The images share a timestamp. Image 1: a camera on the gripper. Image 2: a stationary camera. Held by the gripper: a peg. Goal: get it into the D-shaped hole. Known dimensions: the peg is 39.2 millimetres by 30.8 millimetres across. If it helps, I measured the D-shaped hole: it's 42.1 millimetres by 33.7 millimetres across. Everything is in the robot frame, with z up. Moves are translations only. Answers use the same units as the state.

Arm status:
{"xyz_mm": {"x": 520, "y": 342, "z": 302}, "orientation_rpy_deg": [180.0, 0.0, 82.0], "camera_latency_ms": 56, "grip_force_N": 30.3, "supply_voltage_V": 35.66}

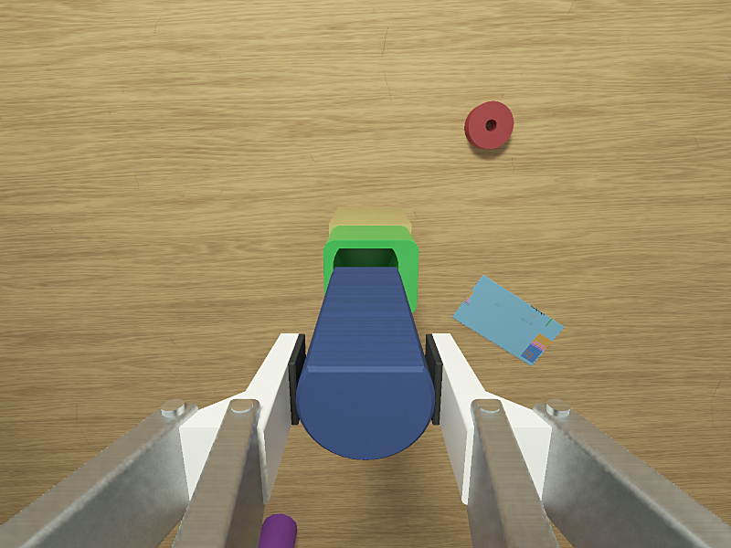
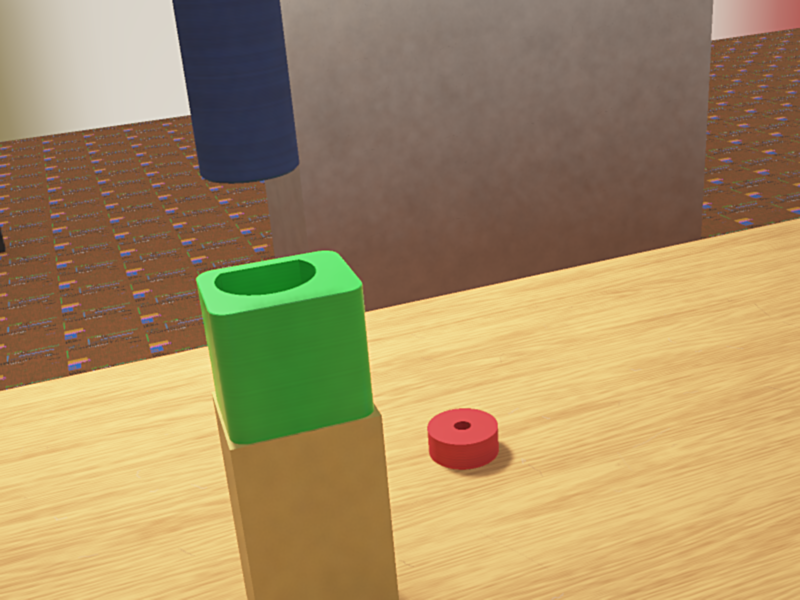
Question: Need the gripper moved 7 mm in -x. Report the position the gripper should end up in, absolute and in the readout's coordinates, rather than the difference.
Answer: {"x": 513, "y": 342, "z": 302}
